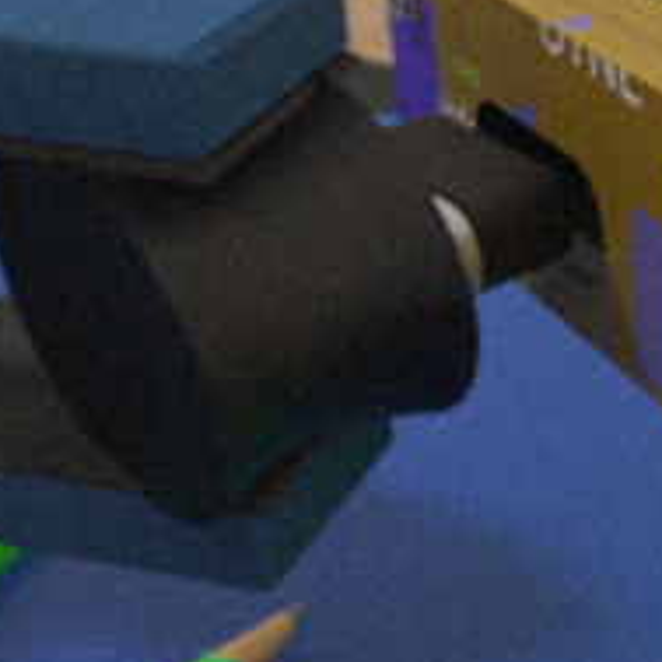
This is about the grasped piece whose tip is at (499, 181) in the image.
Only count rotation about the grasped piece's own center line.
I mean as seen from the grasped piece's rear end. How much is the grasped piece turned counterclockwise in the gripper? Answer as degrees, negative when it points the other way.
0
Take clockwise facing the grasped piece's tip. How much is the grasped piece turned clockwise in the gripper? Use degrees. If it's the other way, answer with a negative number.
0
